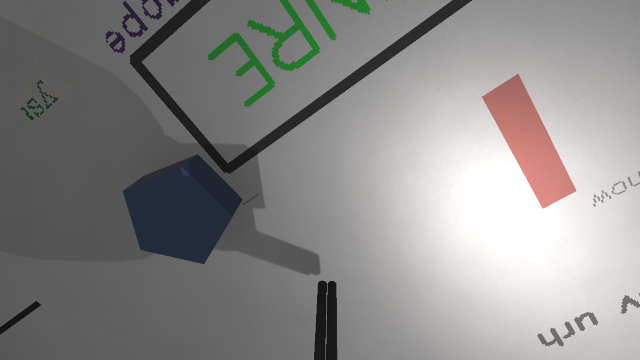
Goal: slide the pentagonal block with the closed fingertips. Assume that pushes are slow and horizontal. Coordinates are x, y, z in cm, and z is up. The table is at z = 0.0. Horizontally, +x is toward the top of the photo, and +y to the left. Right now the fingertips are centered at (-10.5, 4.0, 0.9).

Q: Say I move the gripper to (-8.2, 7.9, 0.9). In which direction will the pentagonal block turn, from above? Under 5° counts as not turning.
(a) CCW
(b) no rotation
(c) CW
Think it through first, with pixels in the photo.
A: The push goes from (327, 288) to (211, 228).
In the photo, it goes mostly left.
The center of mass is at (184, 210). Projected to the push's height, it's at (181, 213).
The push's line passes through the center of mass.
Pushing left, through the center of mass, slides it with almost no turn.
Answer: b
